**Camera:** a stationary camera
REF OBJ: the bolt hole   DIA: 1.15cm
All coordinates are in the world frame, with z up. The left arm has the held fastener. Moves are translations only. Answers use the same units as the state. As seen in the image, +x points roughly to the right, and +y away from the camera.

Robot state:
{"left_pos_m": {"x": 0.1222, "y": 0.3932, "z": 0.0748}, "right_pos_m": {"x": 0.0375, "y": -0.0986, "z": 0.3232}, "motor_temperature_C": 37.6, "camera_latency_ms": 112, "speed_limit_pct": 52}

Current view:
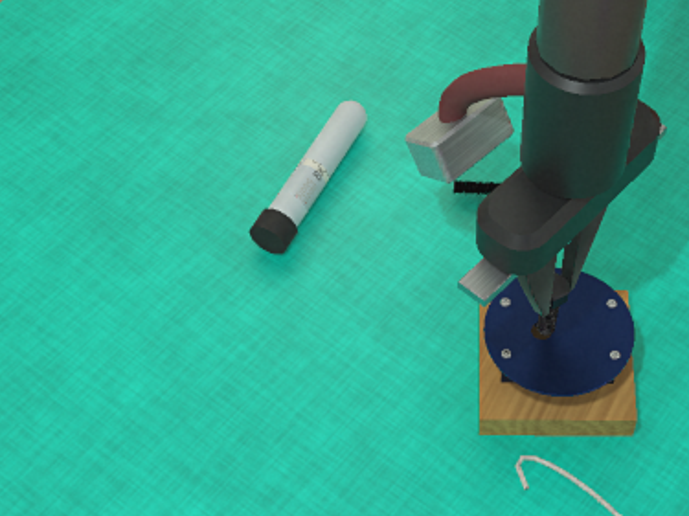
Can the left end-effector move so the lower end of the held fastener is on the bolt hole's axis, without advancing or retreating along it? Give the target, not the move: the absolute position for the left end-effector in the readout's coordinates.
{"x": 0.1200, "y": 0.3921, "z": 0.0748}

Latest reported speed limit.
52%
